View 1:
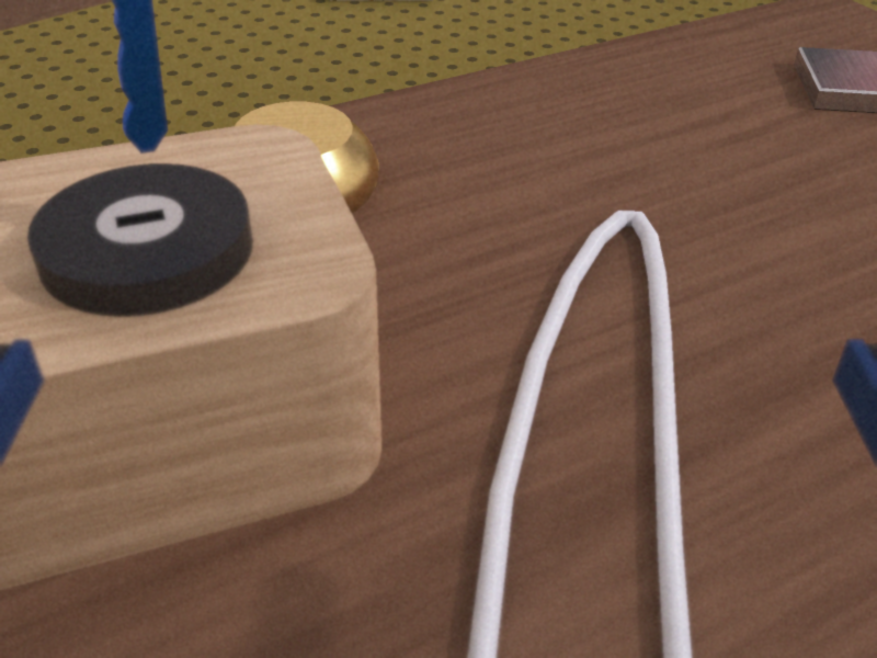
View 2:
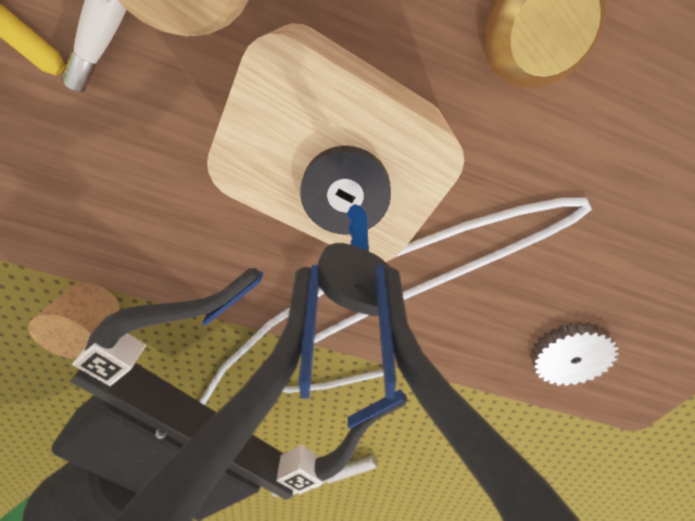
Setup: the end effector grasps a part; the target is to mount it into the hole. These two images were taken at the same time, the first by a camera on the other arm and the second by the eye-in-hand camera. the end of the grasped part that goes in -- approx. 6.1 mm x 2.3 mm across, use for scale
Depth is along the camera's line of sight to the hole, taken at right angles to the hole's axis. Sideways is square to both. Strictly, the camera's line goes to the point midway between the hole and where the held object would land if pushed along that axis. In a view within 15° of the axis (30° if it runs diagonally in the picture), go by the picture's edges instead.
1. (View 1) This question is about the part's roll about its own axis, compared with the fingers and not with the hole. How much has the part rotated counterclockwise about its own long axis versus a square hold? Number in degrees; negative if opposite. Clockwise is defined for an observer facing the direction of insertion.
-24.1

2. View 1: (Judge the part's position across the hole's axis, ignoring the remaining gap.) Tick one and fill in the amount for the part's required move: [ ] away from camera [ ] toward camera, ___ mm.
Toward camera, 2 mm

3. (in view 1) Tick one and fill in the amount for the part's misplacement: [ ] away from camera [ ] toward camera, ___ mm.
Away from camera, 2 mm

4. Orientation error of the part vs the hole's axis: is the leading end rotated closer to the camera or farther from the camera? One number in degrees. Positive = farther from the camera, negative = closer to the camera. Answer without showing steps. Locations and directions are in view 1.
2.2

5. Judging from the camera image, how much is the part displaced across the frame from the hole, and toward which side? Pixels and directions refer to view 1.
3 mm toward the right

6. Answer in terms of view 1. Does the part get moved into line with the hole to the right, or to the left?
left

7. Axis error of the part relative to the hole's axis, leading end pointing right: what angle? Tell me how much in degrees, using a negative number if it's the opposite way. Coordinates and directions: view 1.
-3.5
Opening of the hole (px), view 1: (140,218)
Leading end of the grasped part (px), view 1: (146,148)
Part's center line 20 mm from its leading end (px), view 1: (126,9)
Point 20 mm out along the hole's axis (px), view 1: (110,90)
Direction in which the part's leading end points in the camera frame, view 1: [-0.09, 0.74, 0.67]
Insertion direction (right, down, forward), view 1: [-0.02, 0.75, 0.66]
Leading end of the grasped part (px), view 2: (355,207)
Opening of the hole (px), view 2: (345,196)
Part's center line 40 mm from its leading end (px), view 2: (358,295)
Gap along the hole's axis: 10 mm
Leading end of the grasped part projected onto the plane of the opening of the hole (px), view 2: (356,194)
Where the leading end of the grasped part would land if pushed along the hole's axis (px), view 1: (158,206)

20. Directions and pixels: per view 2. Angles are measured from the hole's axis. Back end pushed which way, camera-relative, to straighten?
Toward the camera.

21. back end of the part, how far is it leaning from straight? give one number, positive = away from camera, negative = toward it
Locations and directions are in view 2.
+3.5°
